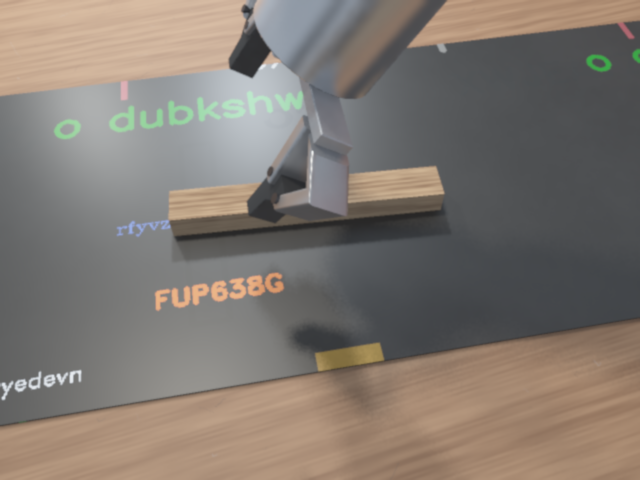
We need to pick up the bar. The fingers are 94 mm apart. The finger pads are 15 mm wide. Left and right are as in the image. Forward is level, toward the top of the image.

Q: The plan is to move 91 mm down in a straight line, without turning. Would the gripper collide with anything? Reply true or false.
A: true
